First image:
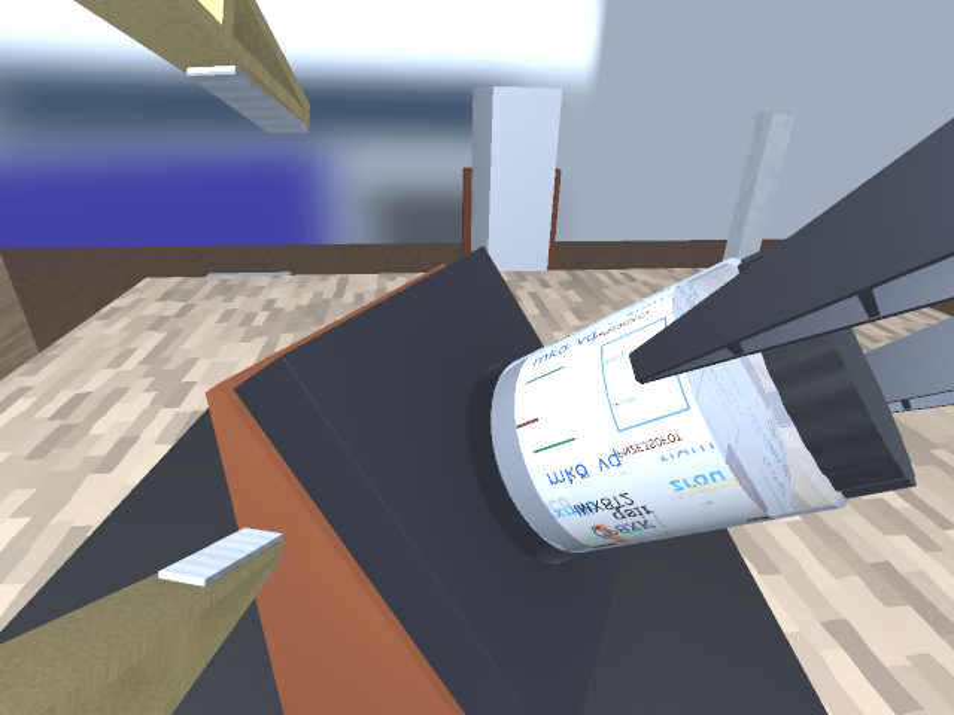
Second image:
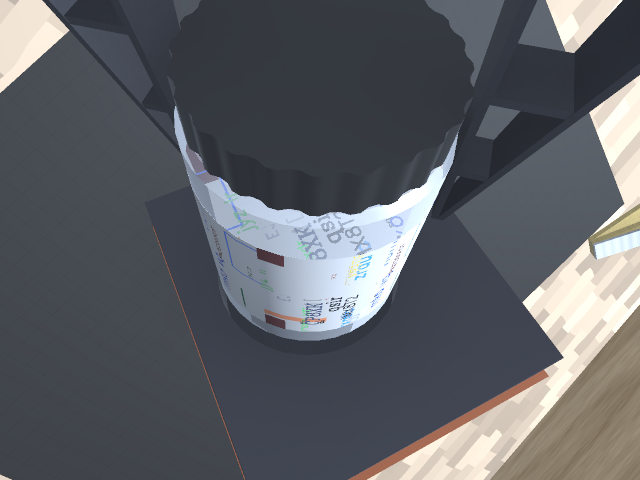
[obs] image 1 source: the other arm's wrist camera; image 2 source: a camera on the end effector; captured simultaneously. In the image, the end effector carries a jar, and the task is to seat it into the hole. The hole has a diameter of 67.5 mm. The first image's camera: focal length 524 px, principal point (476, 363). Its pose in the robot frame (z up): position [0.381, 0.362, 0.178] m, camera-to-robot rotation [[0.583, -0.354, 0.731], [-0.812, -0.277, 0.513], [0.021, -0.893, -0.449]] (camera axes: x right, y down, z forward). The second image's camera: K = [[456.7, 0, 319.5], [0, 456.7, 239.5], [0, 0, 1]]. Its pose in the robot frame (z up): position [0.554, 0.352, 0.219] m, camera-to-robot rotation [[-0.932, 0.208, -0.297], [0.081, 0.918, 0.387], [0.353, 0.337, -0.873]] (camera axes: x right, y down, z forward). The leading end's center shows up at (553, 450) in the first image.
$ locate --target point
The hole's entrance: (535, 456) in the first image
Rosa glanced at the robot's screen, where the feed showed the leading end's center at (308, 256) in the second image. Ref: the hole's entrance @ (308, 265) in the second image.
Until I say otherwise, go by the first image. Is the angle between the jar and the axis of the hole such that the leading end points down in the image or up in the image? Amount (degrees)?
0°
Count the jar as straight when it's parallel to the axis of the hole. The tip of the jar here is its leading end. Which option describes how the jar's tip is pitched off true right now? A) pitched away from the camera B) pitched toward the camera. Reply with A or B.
A
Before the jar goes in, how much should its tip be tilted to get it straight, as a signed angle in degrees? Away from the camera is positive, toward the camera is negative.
-4°
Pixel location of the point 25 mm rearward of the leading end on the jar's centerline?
(621, 429)
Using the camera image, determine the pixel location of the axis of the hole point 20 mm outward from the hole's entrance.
(587, 439)
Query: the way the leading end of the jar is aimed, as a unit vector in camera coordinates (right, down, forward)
[-0.71, 0.36, 0.60]
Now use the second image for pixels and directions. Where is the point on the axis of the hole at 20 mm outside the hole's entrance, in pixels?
(307, 238)
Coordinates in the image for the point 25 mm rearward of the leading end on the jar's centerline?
(310, 218)
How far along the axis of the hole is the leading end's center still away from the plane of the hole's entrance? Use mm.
7.3 mm
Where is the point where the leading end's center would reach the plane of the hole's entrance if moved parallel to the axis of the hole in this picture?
(308, 265)
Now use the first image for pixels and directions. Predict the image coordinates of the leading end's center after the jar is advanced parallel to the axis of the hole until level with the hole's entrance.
(535, 456)
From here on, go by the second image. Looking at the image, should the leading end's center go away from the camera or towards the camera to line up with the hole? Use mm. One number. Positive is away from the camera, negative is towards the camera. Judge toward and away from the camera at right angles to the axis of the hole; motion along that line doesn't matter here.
-0.1
